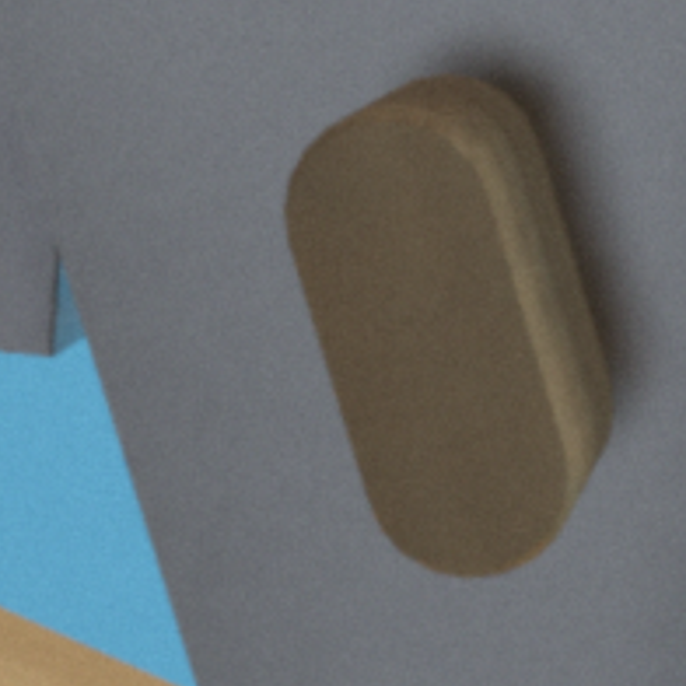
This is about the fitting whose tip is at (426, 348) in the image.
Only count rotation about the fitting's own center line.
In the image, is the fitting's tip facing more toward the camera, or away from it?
toward
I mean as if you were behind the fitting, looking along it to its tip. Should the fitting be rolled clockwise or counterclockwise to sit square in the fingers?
counterclockwise
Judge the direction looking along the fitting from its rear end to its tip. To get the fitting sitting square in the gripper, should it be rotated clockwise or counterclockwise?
counterclockwise
